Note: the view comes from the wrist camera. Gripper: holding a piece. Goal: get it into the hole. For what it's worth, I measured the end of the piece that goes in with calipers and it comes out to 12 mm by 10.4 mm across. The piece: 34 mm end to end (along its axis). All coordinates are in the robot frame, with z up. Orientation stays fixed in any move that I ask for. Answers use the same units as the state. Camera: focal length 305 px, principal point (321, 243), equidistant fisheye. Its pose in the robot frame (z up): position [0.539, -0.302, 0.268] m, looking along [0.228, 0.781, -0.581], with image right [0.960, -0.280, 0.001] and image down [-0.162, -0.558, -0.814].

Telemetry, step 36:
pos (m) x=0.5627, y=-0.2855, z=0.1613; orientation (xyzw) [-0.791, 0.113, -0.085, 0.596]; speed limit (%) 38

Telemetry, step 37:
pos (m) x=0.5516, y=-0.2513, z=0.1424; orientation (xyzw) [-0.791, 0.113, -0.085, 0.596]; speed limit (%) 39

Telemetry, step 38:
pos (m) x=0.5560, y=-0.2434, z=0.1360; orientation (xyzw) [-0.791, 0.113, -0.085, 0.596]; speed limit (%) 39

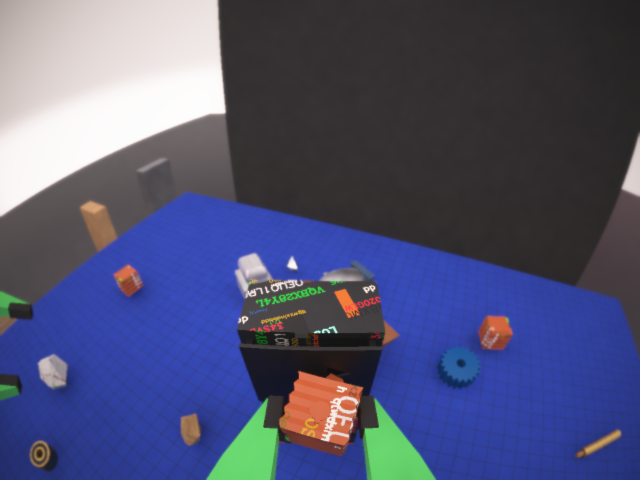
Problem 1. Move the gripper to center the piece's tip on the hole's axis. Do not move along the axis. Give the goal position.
x=0.5561, y=-0.2434, z=0.1376

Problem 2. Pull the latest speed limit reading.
39%

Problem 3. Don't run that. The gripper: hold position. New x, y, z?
x=0.5560, y=-0.2434, z=0.1360

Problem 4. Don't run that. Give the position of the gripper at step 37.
x=0.5516, y=-0.2513, z=0.1424
